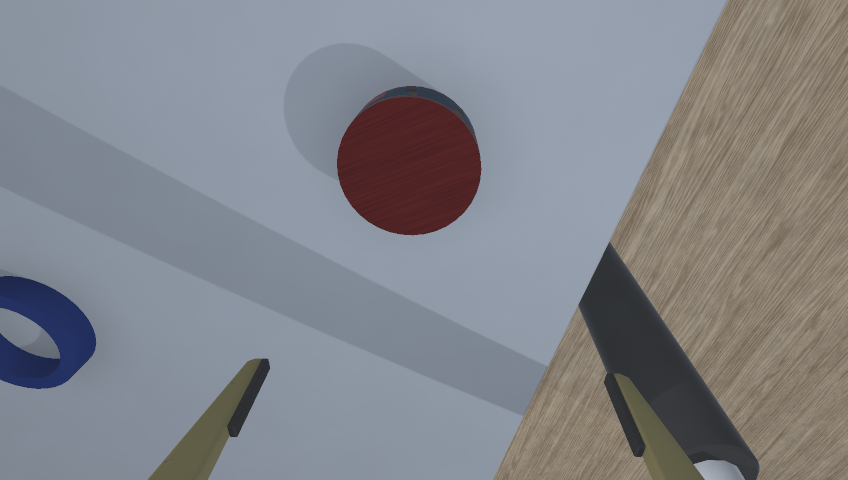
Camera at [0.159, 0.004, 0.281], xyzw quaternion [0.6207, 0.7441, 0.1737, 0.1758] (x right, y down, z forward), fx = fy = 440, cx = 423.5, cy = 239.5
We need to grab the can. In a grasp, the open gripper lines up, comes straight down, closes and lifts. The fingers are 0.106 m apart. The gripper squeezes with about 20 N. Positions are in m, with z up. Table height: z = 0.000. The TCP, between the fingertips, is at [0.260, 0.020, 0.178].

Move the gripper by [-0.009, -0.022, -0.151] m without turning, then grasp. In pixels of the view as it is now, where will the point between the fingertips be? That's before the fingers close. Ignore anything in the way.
[407, 170]

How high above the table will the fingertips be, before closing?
0.027 m

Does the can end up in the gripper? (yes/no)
yes

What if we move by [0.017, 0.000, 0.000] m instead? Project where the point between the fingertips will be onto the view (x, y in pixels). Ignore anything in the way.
[425, 406]

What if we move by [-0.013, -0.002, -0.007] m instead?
[437, 323]

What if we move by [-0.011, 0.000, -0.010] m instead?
[442, 321]

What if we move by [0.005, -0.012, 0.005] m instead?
[392, 387]

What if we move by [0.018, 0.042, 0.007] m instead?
[552, 447]

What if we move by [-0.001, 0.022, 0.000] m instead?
[504, 378]

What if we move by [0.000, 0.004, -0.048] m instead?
[446, 285]
